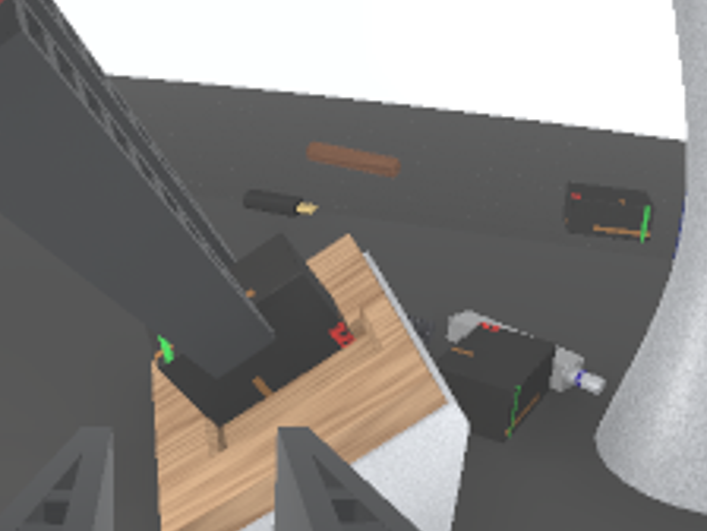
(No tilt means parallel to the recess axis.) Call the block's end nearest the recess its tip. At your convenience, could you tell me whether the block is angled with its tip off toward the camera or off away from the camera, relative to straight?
Away
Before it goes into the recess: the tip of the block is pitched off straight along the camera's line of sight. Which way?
Away from the lens
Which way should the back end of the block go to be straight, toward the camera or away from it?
Away from the camera, by 16°.
